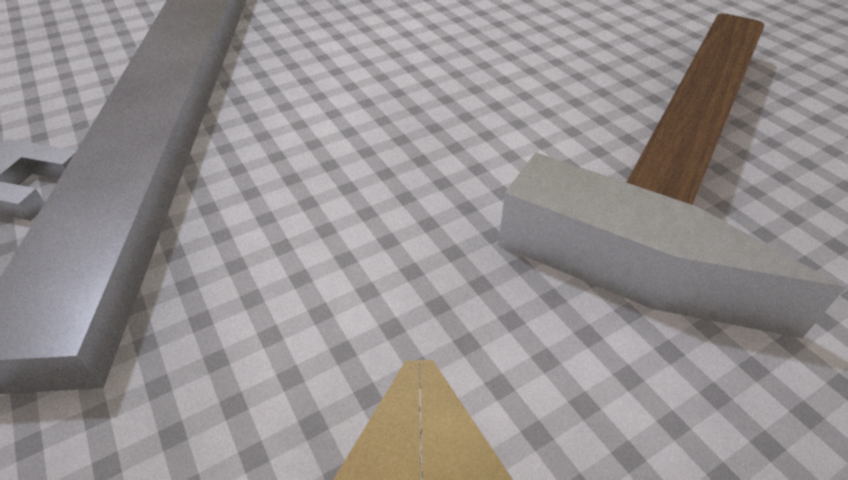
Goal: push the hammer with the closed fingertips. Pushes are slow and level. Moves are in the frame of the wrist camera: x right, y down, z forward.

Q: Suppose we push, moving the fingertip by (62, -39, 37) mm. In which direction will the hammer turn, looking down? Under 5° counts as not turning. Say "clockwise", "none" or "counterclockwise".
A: none

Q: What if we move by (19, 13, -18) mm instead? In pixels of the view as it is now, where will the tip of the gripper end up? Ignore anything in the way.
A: (517, 471)

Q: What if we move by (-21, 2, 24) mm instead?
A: (344, 367)
